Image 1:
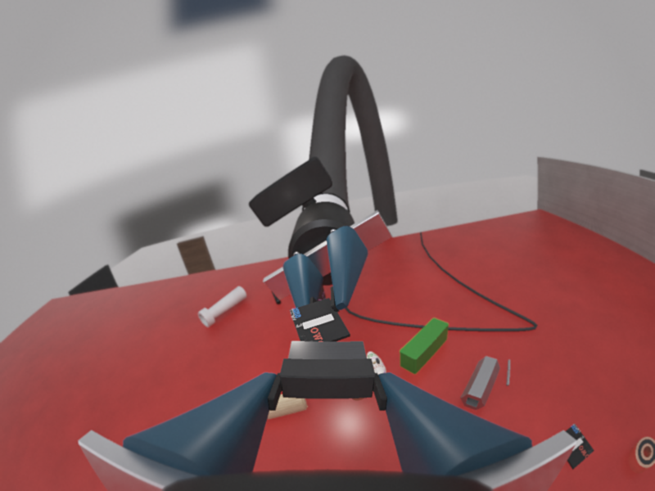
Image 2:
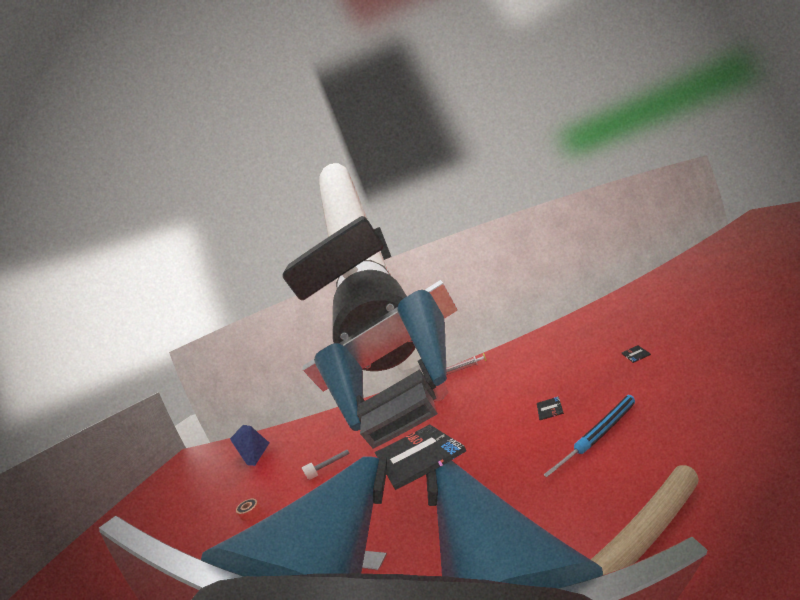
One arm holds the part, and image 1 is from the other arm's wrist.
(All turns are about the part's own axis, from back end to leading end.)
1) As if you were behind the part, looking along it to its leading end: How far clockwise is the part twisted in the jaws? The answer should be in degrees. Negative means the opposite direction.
-26
